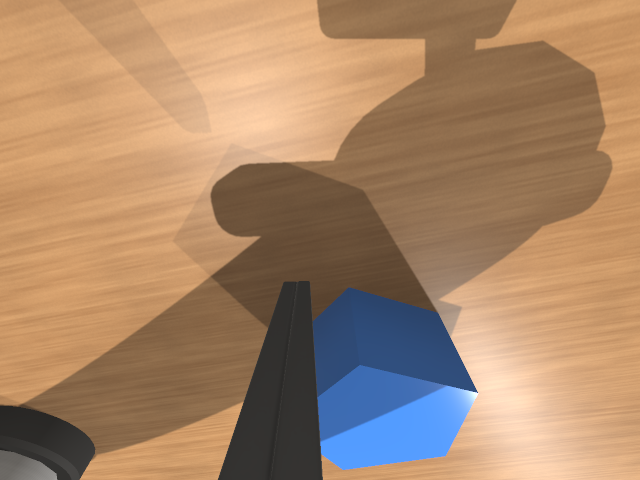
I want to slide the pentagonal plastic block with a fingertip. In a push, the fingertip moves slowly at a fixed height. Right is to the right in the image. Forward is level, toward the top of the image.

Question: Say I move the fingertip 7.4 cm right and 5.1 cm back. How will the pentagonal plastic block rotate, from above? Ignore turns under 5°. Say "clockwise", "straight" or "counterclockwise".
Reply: clockwise

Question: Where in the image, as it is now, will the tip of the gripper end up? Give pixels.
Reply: (468, 379)

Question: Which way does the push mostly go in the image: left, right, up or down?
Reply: right

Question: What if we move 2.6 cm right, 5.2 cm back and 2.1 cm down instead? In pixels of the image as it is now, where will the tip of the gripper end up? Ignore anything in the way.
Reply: (356, 342)

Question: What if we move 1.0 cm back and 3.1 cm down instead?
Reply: (303, 263)
